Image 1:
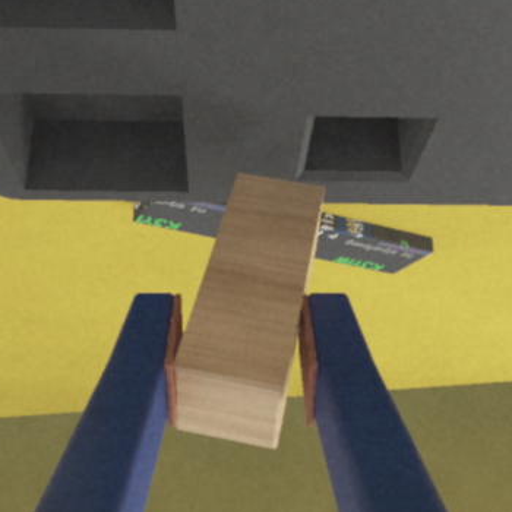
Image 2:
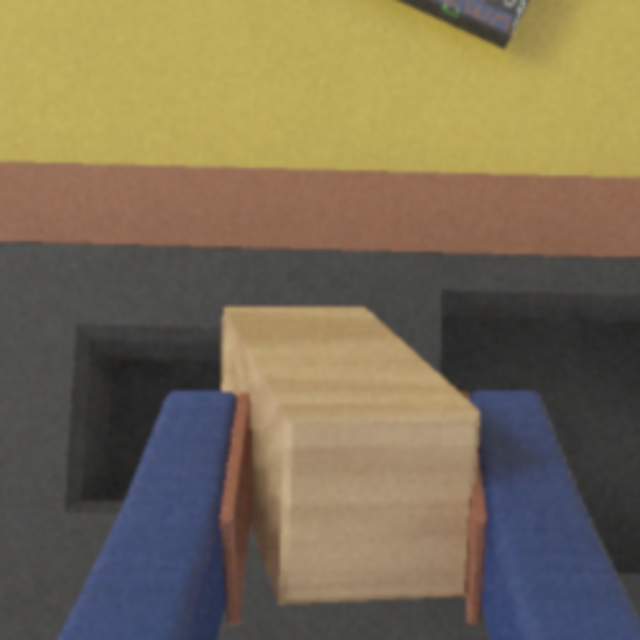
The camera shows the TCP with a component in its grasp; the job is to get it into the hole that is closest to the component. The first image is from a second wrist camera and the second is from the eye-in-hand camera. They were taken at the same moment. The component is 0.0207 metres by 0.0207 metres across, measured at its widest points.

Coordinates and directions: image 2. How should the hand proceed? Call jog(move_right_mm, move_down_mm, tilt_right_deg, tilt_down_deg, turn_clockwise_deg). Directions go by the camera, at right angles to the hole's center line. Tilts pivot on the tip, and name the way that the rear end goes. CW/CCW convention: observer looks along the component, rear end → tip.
jog(-20.5, 5.0, -12, -22, 1)
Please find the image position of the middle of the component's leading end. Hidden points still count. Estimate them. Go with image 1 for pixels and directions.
[278, 211]
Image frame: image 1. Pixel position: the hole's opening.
[361, 151]
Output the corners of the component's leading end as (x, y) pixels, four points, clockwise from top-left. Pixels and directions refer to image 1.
[241, 173], [321, 186], [313, 246], [238, 233]
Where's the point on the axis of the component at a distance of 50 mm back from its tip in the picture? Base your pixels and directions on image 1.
[236, 372]
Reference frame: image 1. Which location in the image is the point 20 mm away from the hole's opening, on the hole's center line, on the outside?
[367, 225]
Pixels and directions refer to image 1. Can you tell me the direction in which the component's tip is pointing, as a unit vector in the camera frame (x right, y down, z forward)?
[0.20, -0.69, 0.69]
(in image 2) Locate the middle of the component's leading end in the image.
[292, 375]
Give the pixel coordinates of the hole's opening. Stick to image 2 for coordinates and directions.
[165, 419]
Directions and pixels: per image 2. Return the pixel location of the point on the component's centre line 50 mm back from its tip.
[362, 482]
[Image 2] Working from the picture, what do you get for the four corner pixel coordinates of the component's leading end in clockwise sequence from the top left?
[228, 311], [358, 311], [353, 436], [225, 439]
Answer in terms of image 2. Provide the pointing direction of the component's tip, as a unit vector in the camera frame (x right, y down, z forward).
[-0.20, -0.22, 0.96]
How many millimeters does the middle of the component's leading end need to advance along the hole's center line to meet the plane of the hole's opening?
13.8 mm
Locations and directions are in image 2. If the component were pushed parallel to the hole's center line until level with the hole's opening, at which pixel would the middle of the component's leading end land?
[296, 388]
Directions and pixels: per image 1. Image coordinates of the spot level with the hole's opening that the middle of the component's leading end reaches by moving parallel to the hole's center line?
[277, 162]
